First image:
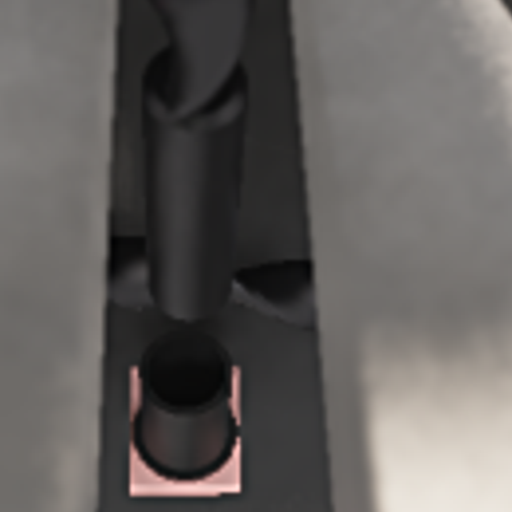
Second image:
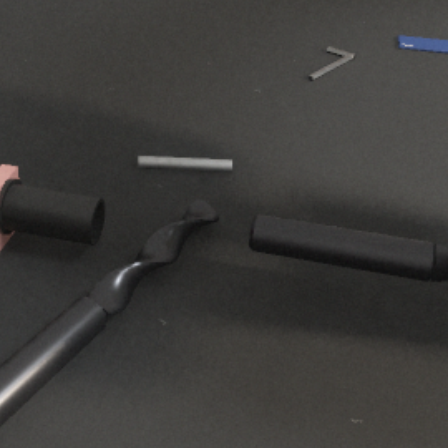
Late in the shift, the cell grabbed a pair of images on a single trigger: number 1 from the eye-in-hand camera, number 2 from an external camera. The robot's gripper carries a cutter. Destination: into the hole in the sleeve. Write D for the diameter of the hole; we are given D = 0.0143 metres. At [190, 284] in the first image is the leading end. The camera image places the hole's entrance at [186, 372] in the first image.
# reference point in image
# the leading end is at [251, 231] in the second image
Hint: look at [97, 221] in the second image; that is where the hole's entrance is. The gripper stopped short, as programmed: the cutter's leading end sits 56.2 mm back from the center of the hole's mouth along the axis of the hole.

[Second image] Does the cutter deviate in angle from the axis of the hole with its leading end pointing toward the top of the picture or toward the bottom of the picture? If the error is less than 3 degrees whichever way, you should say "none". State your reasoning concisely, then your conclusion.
Leading end at [251, 231]
50 mm back along its center line: [401, 257]
If it were straight, that would be at [401, 257]
The difference has a component of 0.0 px toward the bottom of the picture
At about 3.06 px/mm, that's 0.0 / 3.06 = 0.0 mm
Its tail end leans asin(0.0 / 50) = 0° that way
So: none
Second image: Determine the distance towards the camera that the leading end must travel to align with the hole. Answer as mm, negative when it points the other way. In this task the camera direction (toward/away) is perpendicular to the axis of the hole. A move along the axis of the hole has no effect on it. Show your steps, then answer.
The second image: leading end at [251, 231], hole at [97, 221]
The first image: leading end at [190, 284], hole at [186, 372]
Let g be the gap along the axis, d the offset away from the second image's camera, and s the offset downward in the second image
s ≈ -5.6 mm
In the second image it looks 52.9 mm out along the axis: 0.96 g + 0.28 d = 52.9
In the first image it looks 0.4 mm across the axis (right is positive): -0.83 d + 0.56 s = 0.4
Solving: g = 56.3 mm, d = -4.3 mm
So: -4.3
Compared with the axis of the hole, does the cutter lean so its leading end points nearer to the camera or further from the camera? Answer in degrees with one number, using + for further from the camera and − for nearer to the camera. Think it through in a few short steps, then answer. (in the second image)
If it were straight, the cutter would be seen about 85° from end-on
It's seen about 85° from end-on
Its tail end leans 85 - 85 = 0°
So: 0
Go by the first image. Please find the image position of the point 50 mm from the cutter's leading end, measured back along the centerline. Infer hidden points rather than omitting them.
[194, 121]
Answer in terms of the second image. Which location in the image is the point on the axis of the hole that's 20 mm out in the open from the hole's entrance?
[150, 230]
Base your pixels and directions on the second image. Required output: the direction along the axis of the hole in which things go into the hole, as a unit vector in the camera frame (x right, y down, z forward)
[-0.96, -0.13, 0.23]
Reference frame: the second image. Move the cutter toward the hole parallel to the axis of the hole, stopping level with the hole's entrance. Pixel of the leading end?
[97, 205]
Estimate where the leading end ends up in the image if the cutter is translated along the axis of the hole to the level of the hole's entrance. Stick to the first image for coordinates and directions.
[187, 407]
